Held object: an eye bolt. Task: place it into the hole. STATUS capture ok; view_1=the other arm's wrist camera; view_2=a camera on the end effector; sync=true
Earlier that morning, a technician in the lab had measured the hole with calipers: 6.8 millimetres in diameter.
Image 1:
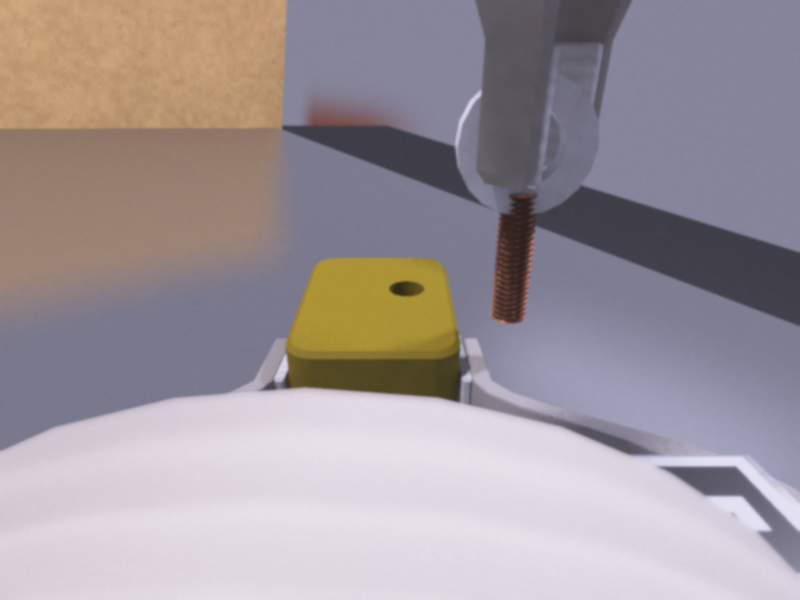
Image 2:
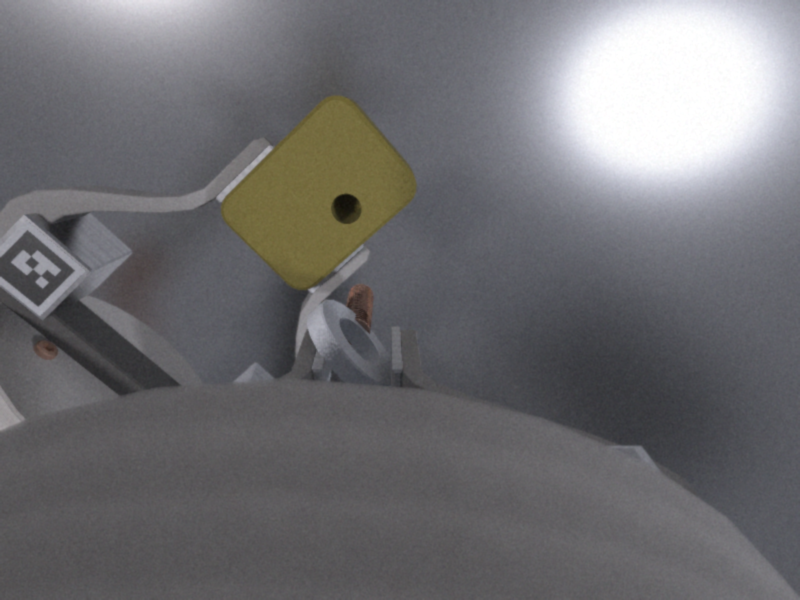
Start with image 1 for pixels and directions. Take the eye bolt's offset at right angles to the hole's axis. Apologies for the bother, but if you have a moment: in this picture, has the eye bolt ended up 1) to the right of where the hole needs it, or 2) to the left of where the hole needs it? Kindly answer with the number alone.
1
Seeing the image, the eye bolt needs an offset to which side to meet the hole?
The left
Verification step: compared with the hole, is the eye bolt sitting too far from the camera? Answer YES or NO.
NO
